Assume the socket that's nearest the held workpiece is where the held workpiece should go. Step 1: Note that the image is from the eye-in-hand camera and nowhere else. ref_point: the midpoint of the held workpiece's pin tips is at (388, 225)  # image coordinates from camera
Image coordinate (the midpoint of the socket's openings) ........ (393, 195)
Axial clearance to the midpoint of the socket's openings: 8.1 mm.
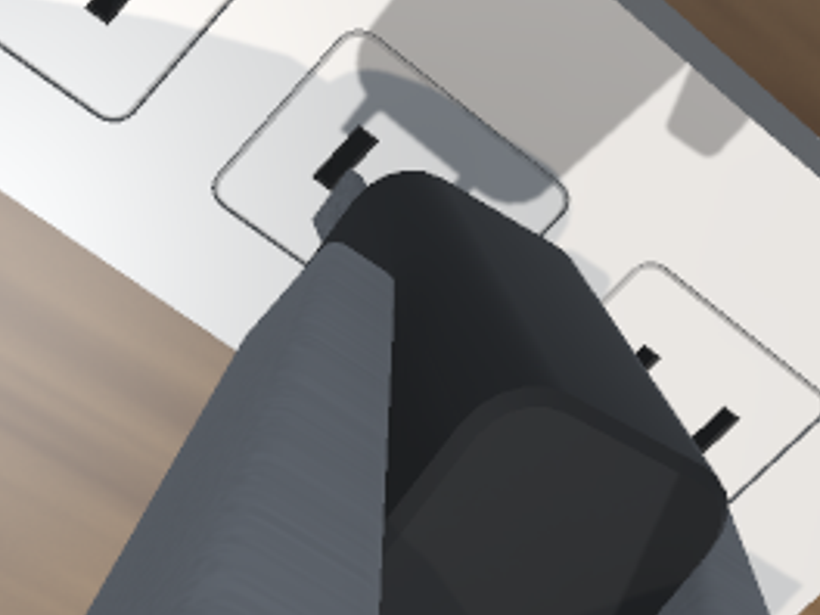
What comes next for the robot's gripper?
Tilt the held workpiece's tail end 11 degrees left, pivoting on its tip. Twist it 4 degrees clockwise, as seen from its tail end. Shift the held workpiece 0.7 mm right and 0.6 mm farther from the camera. Then push it straight in.

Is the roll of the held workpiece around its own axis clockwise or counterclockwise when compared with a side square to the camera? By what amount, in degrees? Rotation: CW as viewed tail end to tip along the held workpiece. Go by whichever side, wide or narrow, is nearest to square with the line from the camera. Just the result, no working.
31 degrees counterclockwise

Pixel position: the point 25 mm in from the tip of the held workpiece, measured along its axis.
(451, 352)

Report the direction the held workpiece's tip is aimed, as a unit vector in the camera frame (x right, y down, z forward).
[-0.31, -0.45, 0.84]

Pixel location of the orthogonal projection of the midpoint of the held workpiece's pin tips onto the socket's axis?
(395, 230)

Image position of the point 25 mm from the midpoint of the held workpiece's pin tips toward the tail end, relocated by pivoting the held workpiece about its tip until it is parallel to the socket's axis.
(395, 353)

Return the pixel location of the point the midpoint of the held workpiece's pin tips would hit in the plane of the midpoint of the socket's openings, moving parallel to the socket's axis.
(386, 190)
